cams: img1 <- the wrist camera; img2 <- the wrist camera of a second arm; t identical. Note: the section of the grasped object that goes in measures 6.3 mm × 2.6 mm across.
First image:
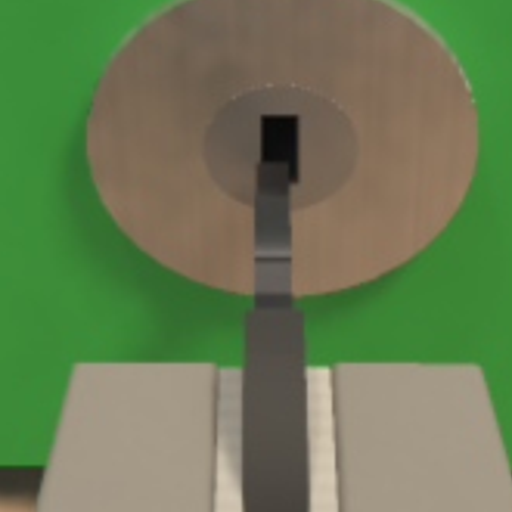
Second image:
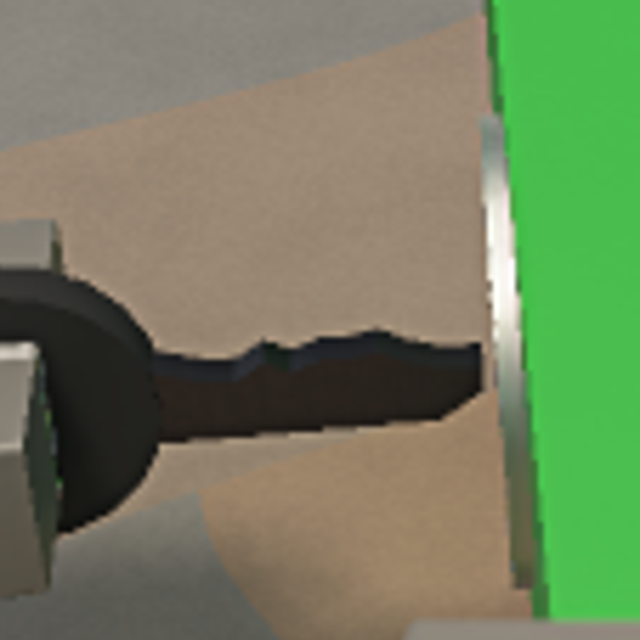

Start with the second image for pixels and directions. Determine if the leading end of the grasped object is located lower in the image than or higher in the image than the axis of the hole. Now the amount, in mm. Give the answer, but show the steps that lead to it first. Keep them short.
Leading end at [483, 366], hole at [495, 351]
Gap along the axis ≈ 0.8 mm
Pushed straight in, it lands at [496, 365]
Its miss has a component of 14.7 px down in the image
Scale that way ≈ 15.34 px/mm
Offset = 14.7 / 15.34 = 1.0 mm
Final answer: Lower, 1.0 mm

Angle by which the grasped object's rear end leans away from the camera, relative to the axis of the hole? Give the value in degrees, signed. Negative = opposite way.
0

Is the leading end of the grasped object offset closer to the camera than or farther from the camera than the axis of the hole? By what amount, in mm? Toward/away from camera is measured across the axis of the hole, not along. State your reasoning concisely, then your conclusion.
The second image: leading end at [483, 366], hole at [495, 351]
The first image: leading end at [272, 173], hole at [280, 149]
Let g be the gap along the axis, d the offset away from the second image's camera, and s the offset downward in the second image
s ≈ 1.0 mm
In the second image it looks 0.8 mm out along the axis: 1.0 g = 0.8
In the first image it looks -0.7 mm across the axis (right is positive): -0.81 d + 0.59 s = -0.7
Solving: g = 0.8 mm, d = 1.6 mm
Final answer: Farther, 1.6 mm

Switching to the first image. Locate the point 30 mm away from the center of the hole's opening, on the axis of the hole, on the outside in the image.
[285, 436]

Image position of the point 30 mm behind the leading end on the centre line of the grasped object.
[275, 465]

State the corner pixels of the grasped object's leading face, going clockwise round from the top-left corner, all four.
[255, 163], [288, 163], [288, 182], [256, 182]

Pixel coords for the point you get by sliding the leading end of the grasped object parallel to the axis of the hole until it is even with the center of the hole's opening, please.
[272, 166]

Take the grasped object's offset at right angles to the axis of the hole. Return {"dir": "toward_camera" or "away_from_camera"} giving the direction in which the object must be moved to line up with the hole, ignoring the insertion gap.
{"dir": "toward_camera"}

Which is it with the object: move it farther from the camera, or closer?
Move it closer to the camera, 1.7 mm.
